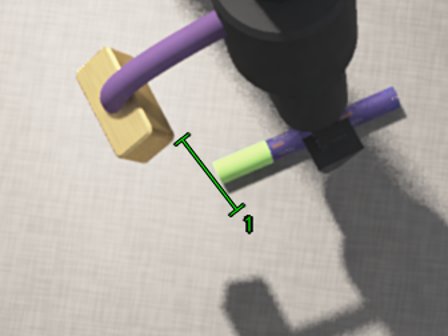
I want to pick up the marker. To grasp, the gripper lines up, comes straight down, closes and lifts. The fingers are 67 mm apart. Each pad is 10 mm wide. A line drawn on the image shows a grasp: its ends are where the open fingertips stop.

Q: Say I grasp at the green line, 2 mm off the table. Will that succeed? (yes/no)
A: no
